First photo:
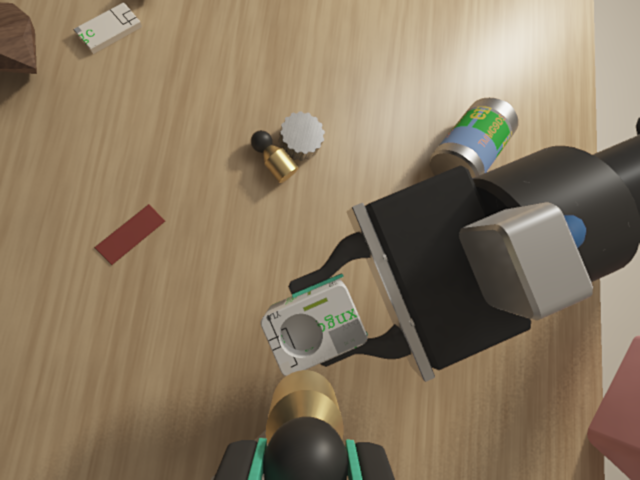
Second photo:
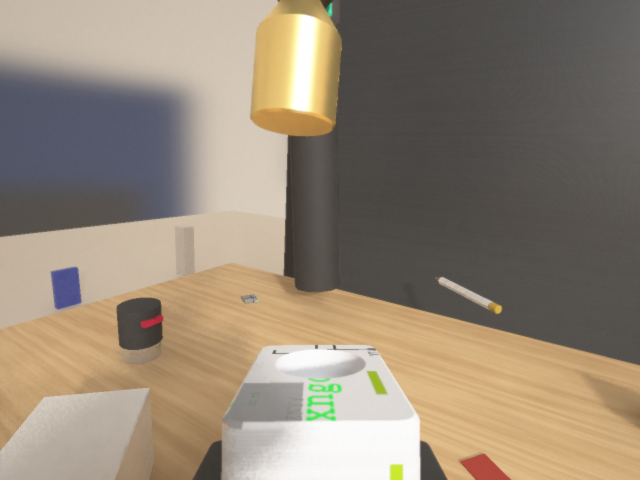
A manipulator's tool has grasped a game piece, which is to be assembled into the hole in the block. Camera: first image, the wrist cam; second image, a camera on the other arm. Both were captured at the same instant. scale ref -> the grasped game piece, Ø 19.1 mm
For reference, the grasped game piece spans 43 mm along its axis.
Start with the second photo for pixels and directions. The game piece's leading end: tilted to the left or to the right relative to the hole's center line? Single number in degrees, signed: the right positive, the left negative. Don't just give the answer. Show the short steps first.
Leading end at [292, 125]
20 mm back along its center line: [299, 35]
If it were straight, that would be at [293, 38]
The difference has a component of 6.9 px to the right
At about 4.44 px/mm, that's 6.9 / 4.44 = 1.6 mm
Its tail end leans asin(1.6 / 20) = 5° that way, so its leading end points to the left
So: -5
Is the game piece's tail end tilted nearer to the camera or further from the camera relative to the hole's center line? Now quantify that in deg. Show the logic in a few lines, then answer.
Leading end at [292, 125]
20 mm back along its center line: [299, 35]
If it were straight, that would be at [293, 38]
The difference has a component of 4.0 px nearer to the camera
At about 2.75 px/mm, that's 4.0 / 2.75 = 1.5 mm
Its tail end leans asin(1.5 / 20) = 4° that way, so its leading end points further from the camera
So: 4 deg nearer
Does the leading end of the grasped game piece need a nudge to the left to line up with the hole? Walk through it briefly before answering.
Leading end at [292, 125], hole at [320, 362]
Gap along the axis ≈ 53.0 mm
Pushed straight in, it lands at [292, 362]
Its miss has a component of 28.3 px to the left
Scale that way ≈ 4.53 px/mm
Offset = 28.3 / 4.53 = 6.2 mm
So: No
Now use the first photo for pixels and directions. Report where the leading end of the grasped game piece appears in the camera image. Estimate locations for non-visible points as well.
[304, 402]
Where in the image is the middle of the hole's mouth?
[300, 335]
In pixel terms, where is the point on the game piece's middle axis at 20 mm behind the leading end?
[304, 432]
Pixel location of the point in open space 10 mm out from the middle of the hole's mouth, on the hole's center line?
[300, 342]
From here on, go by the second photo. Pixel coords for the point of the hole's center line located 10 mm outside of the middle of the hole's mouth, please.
[320, 316]
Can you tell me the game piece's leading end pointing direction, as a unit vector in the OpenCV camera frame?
[-0.08, 1.00, 0.03]
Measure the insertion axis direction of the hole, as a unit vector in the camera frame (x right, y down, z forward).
[0.00, 1.00, -0.03]
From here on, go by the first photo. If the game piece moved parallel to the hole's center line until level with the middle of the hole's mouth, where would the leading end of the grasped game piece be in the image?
[306, 348]
